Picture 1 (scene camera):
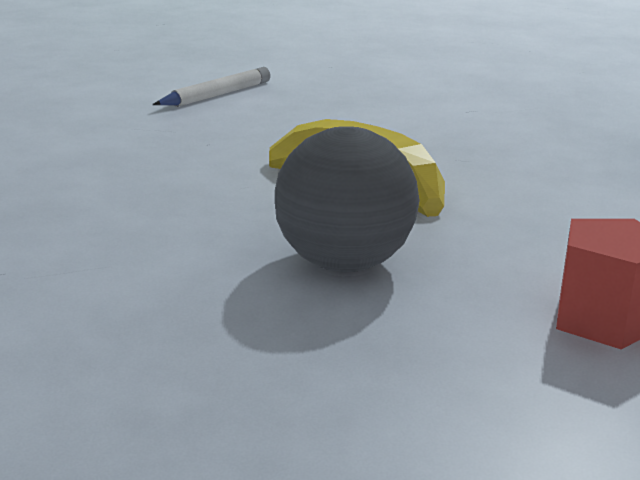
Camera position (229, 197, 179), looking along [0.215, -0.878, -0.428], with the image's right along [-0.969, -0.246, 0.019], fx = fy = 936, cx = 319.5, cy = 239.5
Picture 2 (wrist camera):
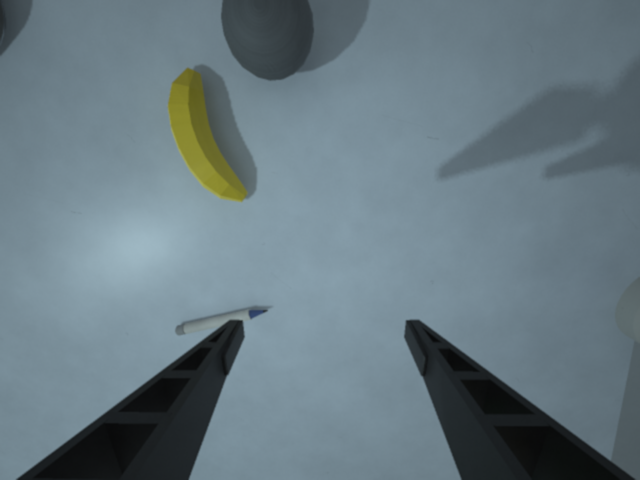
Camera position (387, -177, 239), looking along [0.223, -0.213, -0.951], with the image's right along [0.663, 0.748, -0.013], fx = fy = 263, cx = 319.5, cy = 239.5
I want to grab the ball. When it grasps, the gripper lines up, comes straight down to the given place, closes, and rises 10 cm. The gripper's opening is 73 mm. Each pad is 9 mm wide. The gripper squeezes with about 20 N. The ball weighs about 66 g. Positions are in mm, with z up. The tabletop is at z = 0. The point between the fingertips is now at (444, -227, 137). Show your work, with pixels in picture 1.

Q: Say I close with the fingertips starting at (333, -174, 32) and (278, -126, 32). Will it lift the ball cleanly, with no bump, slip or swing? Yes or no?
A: Open fingertips: (291, 167) and (396, 225)
Their height above the table: 32 mm
Way in: clear.
The fingers overlap it by 27 mm from their tips.
Width at the pads: 58 mm
Once gripped, the pads press on it about 10° from head-on.
Weight: about 66 g
Center of mass: (346, 199), 3 mm horizontally from the middle of where it's gripped
The pads can hold that.
Answer: Yes
